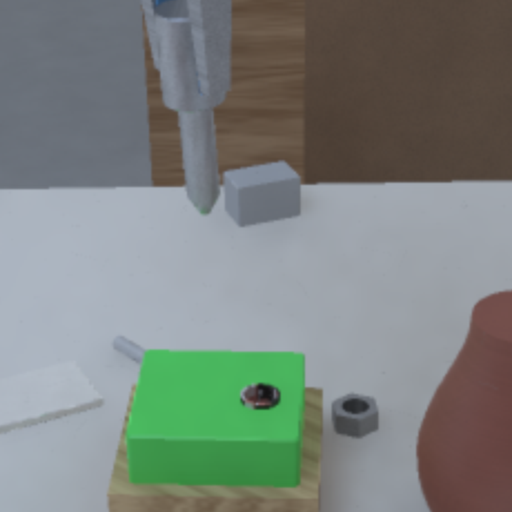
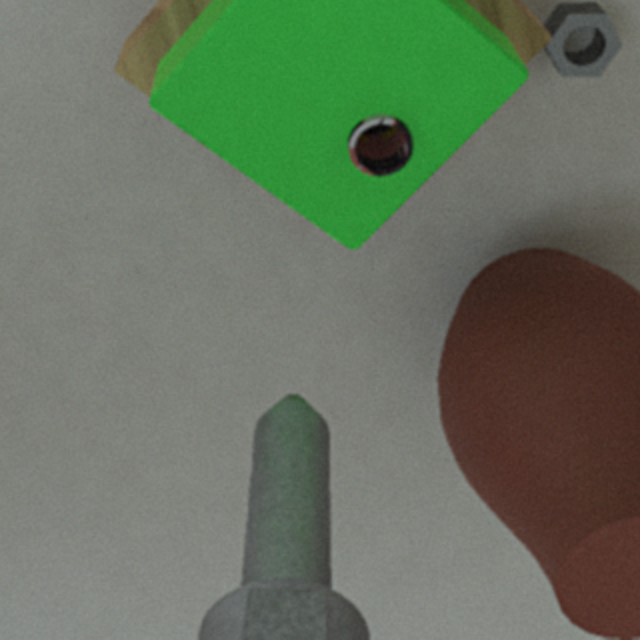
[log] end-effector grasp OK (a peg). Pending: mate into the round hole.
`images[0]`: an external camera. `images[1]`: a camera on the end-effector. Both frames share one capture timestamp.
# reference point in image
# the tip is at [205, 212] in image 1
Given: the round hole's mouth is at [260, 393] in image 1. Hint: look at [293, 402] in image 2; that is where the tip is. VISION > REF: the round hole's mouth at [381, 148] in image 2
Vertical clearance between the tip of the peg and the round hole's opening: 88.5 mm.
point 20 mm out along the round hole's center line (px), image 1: [259, 351]
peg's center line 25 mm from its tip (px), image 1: [199, 148]
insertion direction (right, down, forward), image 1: [0.02, 0.79, 0.61]
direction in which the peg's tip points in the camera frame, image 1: [0.07, 0.78, 0.62]
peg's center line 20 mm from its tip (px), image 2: [289, 496]
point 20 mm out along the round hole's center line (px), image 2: [390, 188]
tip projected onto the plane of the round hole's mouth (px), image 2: [283, 152]
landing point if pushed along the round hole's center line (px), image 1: [212, 415]
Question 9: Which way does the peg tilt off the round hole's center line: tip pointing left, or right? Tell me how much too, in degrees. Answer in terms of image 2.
3 degrees right
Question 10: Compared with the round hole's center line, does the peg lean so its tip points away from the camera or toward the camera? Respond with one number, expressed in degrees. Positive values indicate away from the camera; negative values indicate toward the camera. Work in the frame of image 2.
1
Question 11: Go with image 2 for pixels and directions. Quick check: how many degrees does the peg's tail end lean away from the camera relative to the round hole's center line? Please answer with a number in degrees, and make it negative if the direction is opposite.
-1
